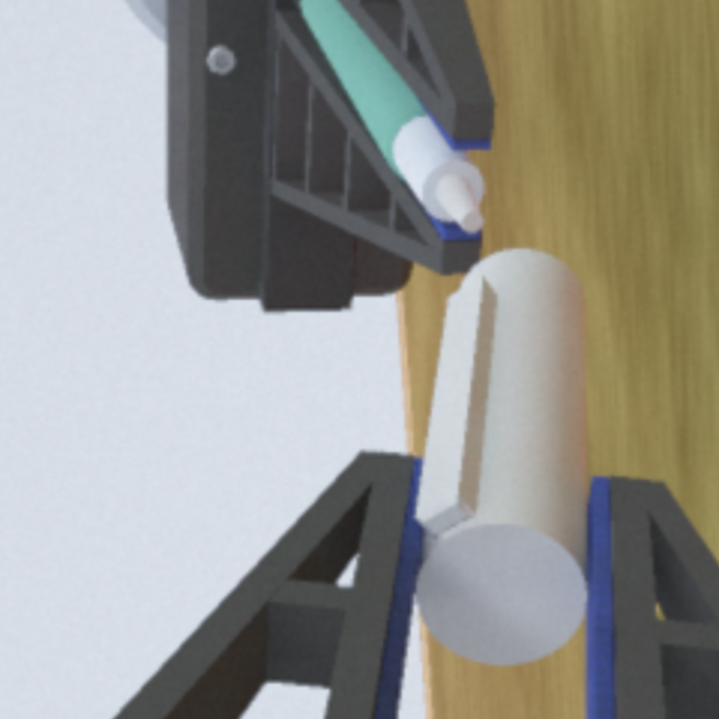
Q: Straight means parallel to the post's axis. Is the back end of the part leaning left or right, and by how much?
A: Left, 17.2°
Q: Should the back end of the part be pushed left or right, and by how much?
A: Right, 17.2°
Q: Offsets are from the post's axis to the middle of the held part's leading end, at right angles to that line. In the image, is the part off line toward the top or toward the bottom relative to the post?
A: Toward the top
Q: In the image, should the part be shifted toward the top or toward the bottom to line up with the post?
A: Toward the bottom
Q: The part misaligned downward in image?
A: No
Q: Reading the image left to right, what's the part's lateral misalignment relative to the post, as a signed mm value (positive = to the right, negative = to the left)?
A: -2.5 mm
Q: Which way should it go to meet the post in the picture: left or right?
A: Right
